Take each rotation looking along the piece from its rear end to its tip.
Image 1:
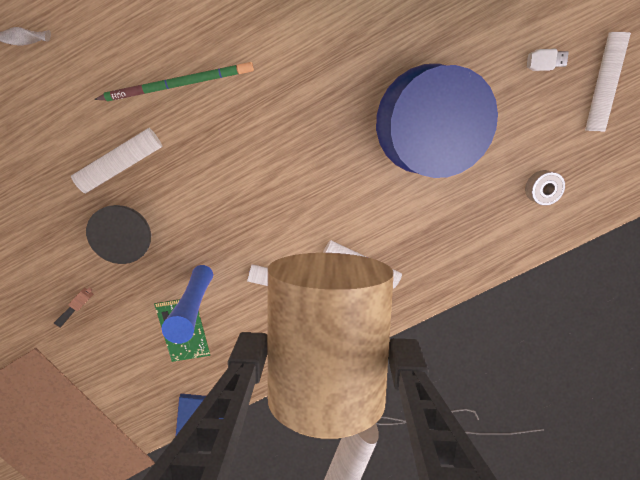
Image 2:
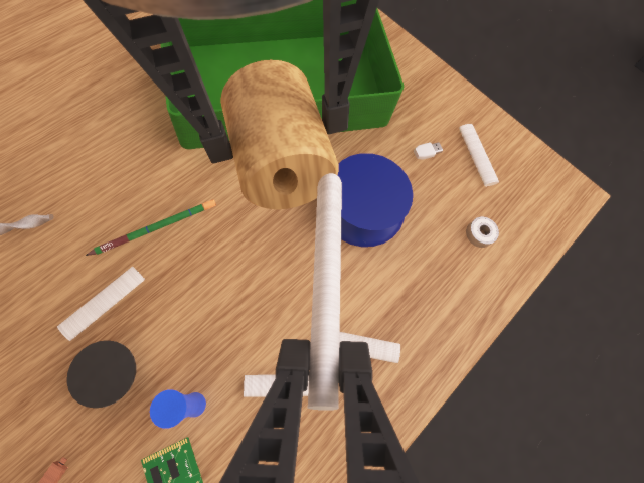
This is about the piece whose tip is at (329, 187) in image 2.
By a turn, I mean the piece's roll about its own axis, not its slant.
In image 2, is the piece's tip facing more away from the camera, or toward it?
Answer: away
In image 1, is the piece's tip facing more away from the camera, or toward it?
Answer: toward
